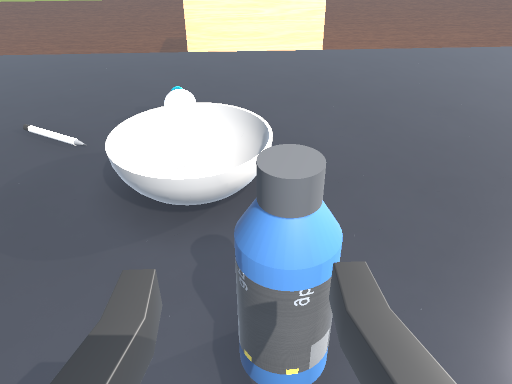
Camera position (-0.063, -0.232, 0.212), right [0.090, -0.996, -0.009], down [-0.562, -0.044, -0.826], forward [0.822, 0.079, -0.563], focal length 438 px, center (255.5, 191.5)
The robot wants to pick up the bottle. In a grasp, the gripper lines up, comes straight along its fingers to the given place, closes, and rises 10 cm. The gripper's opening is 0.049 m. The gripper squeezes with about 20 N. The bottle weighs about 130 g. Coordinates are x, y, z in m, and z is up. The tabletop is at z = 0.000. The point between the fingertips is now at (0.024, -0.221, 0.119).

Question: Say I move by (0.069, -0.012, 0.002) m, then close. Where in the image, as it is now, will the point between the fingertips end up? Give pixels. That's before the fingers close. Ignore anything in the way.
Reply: (292, 159)

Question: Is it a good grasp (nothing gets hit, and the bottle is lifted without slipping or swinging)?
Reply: Yes

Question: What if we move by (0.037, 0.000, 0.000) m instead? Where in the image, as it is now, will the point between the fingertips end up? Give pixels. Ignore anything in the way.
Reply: (257, 208)

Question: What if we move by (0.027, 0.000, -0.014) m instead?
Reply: (254, 256)

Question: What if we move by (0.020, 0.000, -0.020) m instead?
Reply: (253, 282)
